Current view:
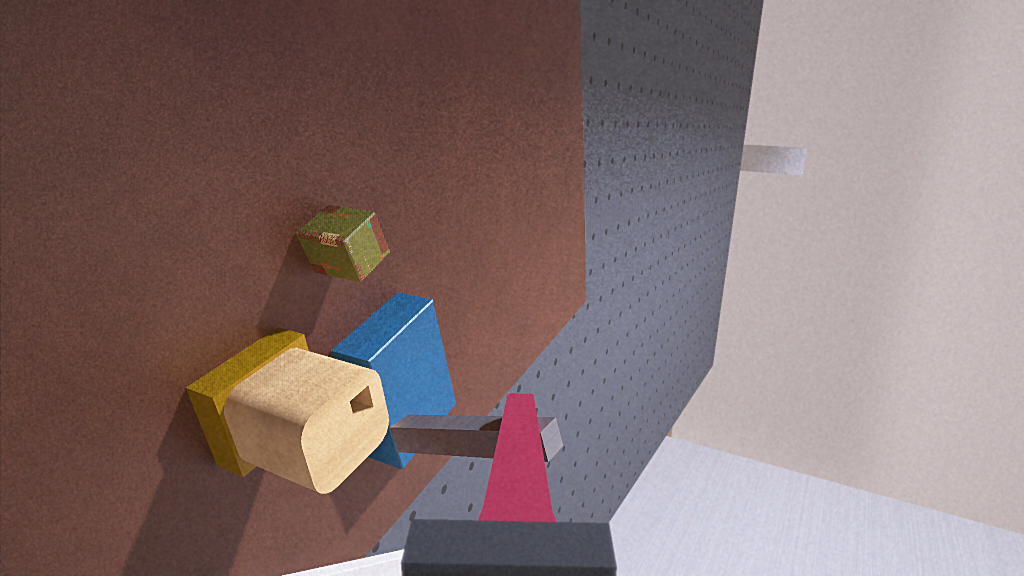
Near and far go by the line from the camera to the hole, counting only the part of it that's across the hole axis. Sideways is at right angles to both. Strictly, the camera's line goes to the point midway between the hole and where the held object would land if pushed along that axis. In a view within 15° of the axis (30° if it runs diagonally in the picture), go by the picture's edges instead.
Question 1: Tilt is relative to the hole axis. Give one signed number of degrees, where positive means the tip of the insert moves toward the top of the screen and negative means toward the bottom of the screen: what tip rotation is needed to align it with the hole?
11
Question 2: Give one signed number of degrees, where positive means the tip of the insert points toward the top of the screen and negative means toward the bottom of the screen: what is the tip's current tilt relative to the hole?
-11
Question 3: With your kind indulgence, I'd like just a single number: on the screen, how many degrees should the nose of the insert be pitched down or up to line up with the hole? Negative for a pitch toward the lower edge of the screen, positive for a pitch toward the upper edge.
+11°
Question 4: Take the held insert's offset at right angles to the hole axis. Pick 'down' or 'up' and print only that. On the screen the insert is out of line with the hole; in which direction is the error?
down
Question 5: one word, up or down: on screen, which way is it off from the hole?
down
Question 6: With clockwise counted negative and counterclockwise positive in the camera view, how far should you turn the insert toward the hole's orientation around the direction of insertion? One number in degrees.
+9°
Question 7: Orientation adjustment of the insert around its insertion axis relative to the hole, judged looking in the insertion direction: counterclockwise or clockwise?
counterclockwise
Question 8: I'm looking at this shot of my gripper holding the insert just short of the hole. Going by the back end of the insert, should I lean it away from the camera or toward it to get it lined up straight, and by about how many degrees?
Away from the camera, 13°
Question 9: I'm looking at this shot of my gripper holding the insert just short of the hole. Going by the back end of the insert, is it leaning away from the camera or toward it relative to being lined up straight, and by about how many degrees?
Toward the camera, 13°
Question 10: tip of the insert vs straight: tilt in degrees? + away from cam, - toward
+13°
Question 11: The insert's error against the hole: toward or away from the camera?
Toward
